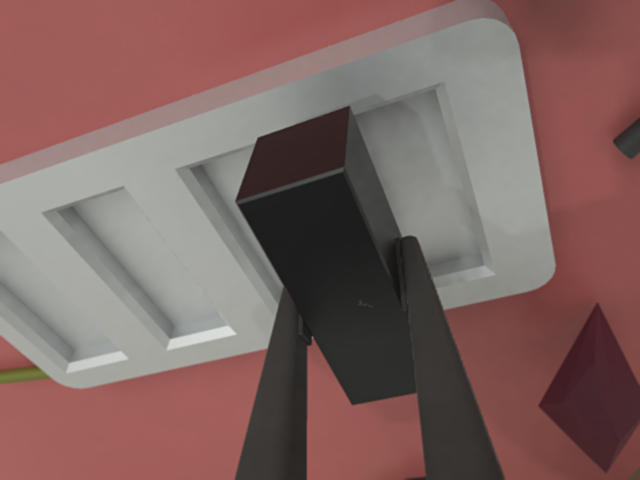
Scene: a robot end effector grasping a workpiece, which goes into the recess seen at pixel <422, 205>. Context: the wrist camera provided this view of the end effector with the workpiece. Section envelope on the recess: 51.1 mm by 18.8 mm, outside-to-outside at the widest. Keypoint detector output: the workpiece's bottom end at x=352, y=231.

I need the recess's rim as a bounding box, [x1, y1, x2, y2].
[343, 93, 486, 288]
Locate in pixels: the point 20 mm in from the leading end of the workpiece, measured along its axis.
x=349, y=301
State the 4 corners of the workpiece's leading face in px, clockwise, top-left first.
x=261, y=137, x=348, y=107, x=428, y=308, x=356, y=325
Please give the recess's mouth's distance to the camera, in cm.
13.1 cm
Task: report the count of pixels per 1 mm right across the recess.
4.6
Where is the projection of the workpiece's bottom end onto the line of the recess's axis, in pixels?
x=430, y=255
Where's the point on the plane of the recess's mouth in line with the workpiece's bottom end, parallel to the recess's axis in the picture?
x=352, y=181
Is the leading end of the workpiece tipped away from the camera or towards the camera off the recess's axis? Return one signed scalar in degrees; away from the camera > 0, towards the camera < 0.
6
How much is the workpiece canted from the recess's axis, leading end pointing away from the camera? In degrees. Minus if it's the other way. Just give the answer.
6
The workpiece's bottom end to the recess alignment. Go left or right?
right
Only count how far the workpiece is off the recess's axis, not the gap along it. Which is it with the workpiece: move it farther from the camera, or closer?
Move it farther from the camera, 8.5 mm.
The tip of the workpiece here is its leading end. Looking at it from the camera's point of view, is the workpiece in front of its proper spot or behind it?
front
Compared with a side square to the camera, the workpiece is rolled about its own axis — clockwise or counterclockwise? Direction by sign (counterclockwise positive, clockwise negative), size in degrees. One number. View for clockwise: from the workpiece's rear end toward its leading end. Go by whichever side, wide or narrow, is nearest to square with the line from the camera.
23
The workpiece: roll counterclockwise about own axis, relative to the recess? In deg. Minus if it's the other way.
1
